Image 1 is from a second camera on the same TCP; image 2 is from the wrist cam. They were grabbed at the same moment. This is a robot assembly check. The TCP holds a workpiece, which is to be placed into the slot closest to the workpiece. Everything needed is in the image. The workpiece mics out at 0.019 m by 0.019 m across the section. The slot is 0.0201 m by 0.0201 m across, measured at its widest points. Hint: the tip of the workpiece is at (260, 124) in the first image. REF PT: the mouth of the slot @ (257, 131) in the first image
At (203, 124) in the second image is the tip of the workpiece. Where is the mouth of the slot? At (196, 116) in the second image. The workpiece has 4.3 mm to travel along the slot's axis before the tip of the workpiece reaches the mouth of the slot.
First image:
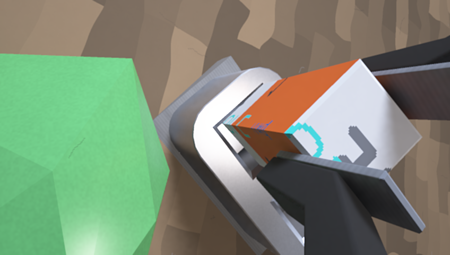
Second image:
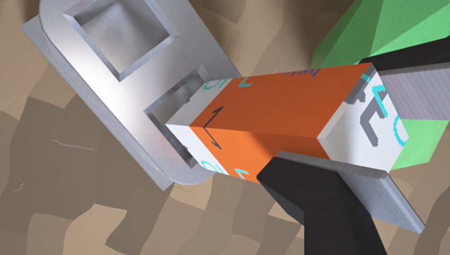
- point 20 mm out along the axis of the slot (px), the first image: (289, 135)
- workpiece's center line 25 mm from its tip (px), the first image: (288, 127)
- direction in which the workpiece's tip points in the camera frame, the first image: [-0.19, -0.04, 0.98]
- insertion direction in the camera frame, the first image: [-0.38, -0.04, 0.92]
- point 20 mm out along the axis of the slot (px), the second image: (219, 117)
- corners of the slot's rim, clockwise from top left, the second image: (152, 111), (200, 72), (236, 120), (191, 160)
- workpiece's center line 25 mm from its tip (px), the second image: (253, 128)
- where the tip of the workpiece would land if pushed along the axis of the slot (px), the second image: (199, 124)
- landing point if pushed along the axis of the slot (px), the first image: (255, 124)

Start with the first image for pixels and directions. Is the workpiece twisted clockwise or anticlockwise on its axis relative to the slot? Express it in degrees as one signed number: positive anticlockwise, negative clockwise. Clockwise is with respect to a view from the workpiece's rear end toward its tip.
+4

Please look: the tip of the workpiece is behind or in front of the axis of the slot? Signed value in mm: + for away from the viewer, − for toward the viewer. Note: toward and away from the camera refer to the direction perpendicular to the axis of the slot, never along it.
-1

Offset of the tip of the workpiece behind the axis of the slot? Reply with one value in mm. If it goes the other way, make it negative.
-1

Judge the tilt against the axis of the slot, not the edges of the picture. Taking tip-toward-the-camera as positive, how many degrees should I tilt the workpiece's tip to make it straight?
11 degrees

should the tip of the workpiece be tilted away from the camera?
no

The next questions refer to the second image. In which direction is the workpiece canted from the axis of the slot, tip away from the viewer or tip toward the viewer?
toward

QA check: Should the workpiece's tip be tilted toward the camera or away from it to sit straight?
The tip should be tilted 11° away from the camera.
